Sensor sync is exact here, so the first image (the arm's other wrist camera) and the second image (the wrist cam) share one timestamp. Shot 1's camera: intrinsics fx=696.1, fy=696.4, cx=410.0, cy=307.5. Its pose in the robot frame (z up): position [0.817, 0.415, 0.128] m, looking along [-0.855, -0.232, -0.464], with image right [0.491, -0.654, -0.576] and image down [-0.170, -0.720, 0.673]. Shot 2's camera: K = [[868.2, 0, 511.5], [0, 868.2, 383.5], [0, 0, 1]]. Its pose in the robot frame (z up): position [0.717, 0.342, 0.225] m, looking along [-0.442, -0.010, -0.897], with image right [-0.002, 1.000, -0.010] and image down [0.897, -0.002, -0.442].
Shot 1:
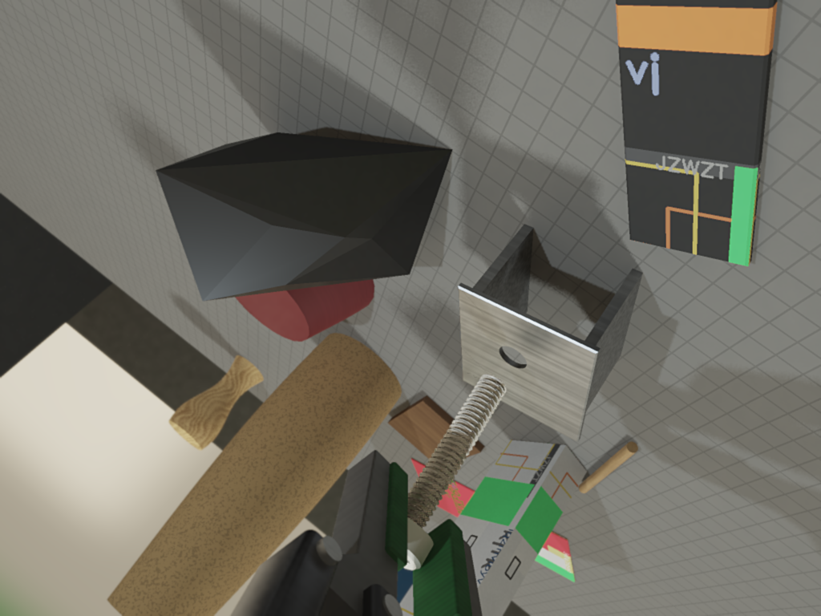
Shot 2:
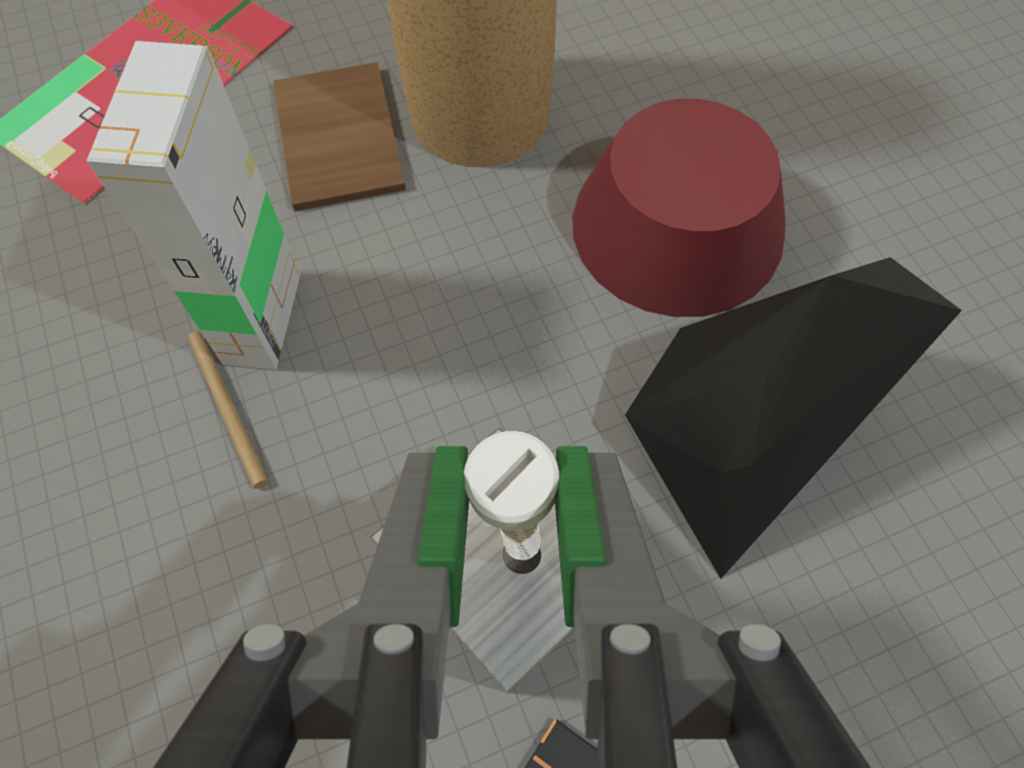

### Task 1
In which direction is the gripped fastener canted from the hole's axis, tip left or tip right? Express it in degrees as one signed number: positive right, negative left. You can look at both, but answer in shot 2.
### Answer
2
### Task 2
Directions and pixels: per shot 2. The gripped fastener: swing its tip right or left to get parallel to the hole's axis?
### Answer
left
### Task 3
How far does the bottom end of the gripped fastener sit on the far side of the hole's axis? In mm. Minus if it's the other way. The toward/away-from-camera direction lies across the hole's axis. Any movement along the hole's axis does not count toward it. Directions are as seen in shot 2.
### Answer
0.1
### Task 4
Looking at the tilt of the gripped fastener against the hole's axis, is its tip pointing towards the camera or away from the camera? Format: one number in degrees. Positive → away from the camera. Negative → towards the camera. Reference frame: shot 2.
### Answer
4
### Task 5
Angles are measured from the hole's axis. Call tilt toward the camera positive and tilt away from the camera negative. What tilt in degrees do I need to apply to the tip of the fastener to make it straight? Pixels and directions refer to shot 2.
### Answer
+4°
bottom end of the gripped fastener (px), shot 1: [494, 383]
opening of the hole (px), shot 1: [512, 357]
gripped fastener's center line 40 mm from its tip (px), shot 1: [418, 507]
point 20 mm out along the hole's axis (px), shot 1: [474, 411]
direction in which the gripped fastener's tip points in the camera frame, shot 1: [0.52, -0.68, 0.52]
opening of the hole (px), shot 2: [522, 554]
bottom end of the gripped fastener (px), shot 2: [522, 542]
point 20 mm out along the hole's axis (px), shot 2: [522, 528]
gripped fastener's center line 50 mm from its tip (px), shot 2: [511, 478]
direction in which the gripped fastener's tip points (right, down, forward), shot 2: [0.04, 0.38, 0.93]
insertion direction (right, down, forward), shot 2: [0.01, 0.44, 0.90]
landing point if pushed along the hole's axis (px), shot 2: [522, 554]
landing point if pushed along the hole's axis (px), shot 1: [512, 357]
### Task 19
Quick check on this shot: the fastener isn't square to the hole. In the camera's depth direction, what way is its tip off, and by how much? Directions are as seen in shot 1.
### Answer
Away from the camera, 3°
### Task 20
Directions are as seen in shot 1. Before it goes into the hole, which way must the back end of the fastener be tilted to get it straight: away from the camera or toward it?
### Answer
The back end must be tilted 3° away from the camera.
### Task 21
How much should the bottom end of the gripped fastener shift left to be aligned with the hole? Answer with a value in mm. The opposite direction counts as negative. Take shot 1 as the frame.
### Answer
0.0
